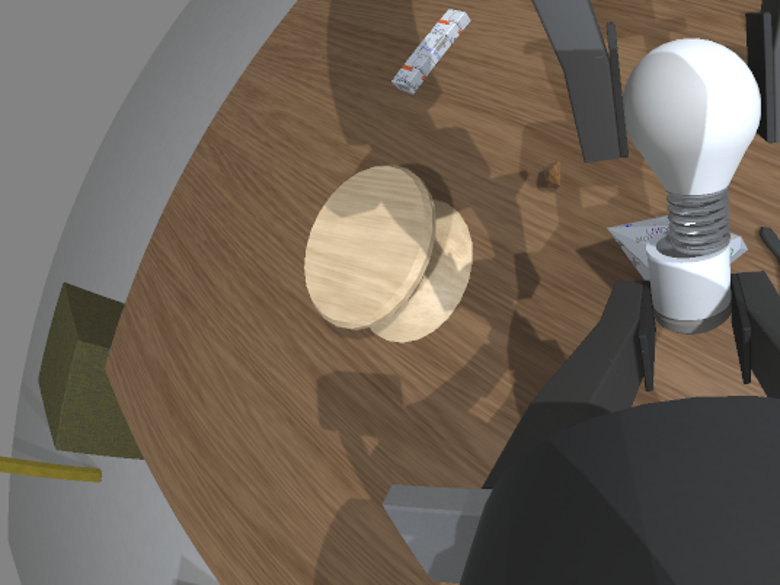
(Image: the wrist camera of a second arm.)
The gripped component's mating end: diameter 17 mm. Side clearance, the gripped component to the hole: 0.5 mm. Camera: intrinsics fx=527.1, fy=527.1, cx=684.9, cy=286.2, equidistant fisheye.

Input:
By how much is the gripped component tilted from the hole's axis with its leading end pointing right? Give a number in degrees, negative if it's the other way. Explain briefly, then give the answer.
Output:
Leading end at (700, 242)
50 mm back along its center line: (688, 58)
If it were straight, that would be at (688, 58)
The difference has a component of 0.0 px right
At about 4.12 px/mm, that's 0.0 / 4.12 = 0.0 mm
Its back end leans asin(0.0 / 50) = 0° that way
Final answer: 0
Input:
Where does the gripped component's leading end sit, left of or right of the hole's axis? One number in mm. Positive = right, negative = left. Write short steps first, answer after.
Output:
Leading end at (700, 242), hole at (687, 243)
Gap along the axis ≈ 1.3 mm
Pushed straight in, it lands at (700, 246)
Its miss has a component of 12.9 px right
Scale that way ≈ 3.59 px/mm
Offset = 12.9 / 3.59 = 3.6 mm
Final answer: 3.6
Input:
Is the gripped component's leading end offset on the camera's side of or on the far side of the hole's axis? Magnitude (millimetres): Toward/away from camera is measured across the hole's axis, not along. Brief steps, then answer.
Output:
Leading end at (700, 242), hole at (687, 243)
Gap along the axis ≈ 1.3 mm
Pushed straight in, it lands at (700, 246)
Its miss has a component of 3.8 px towards the camera
Scale that way ≈ 1.54 px/mm
Offset = 3.8 / 1.54 = 2.5 mm
Final answer: camera's side, 2.5 mm
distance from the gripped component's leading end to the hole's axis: 4.4 mm
